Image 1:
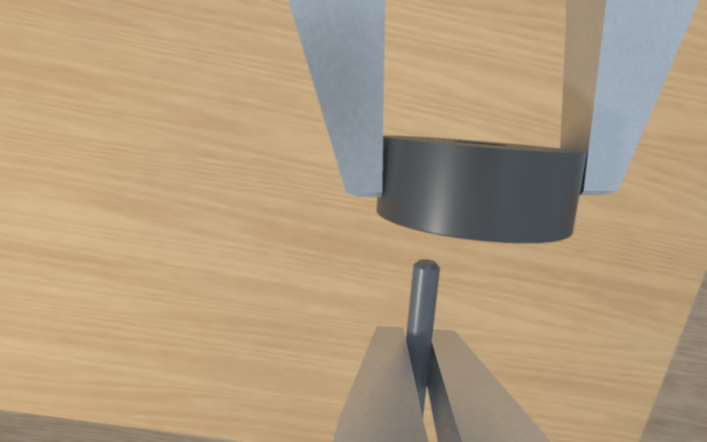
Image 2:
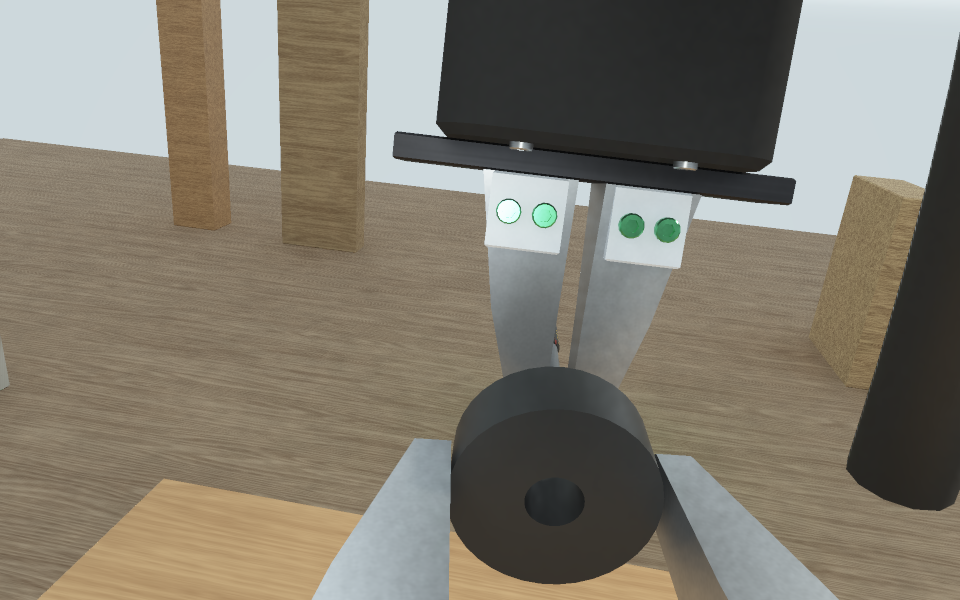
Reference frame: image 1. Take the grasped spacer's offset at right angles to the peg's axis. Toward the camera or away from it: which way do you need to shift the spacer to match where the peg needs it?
Away

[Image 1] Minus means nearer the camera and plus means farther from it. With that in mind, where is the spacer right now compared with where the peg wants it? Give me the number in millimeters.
-11.6 mm

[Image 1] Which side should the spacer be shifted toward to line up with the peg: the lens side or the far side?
the far side

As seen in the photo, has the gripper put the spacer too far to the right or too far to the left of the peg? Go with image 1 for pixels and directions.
It has put it too far to the right.

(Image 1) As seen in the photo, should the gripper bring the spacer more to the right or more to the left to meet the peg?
It should bring it more to the left.

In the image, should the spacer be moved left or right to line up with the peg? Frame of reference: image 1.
Left
